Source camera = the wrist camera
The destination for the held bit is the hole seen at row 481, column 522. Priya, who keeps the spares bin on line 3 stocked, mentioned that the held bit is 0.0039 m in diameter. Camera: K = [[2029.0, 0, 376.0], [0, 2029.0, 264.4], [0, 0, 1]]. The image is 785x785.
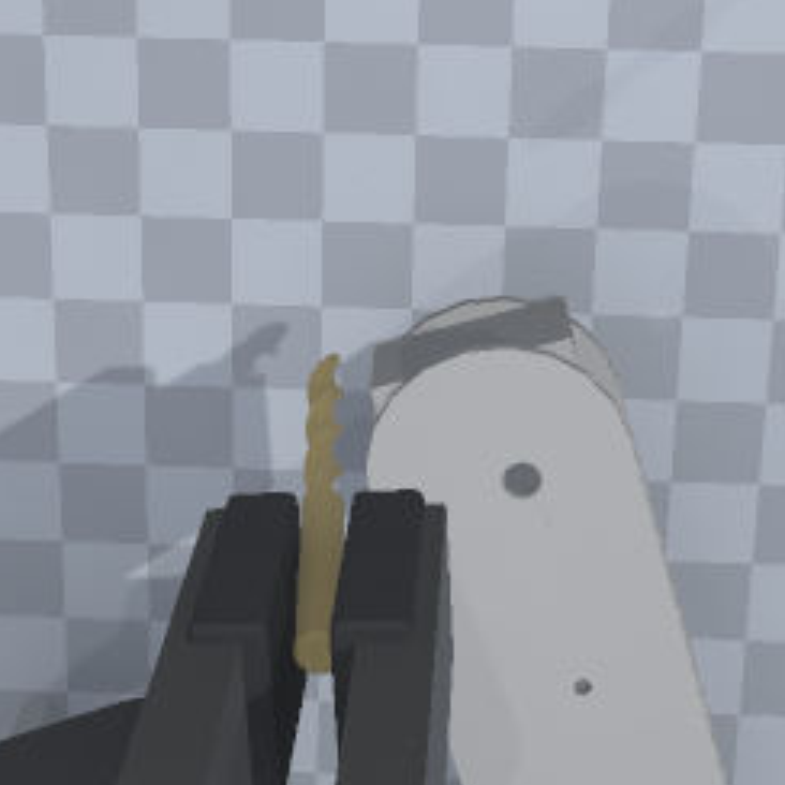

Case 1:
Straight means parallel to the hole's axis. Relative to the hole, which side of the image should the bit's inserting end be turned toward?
Right
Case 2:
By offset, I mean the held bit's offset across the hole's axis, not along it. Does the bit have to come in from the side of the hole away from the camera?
No
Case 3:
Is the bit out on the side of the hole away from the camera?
No
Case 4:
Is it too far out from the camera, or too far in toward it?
Too far in toward the camera, 15.3 mm.
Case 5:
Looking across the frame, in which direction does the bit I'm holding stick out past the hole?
To the left.
